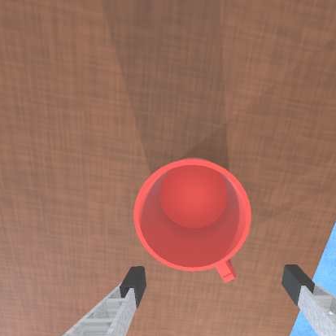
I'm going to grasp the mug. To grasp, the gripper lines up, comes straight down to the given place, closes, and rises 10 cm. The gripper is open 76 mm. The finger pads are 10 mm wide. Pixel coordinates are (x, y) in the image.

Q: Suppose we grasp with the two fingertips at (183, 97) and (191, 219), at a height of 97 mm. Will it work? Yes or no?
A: No
